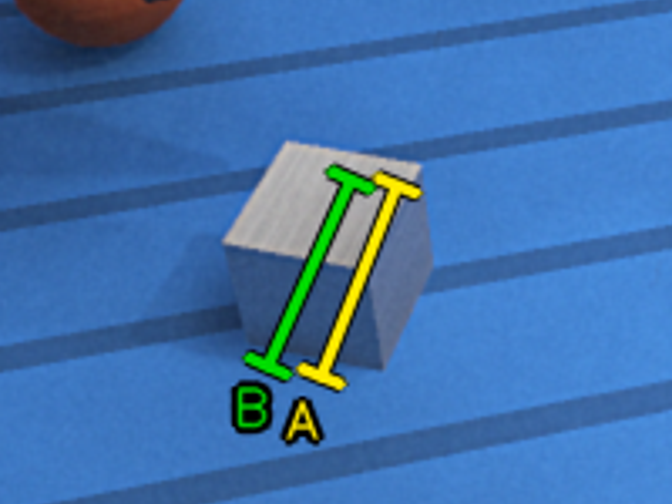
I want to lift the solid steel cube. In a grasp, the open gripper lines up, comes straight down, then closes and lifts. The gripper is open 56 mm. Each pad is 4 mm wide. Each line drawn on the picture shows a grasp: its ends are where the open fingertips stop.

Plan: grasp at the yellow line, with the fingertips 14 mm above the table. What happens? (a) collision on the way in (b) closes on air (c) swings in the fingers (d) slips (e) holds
e
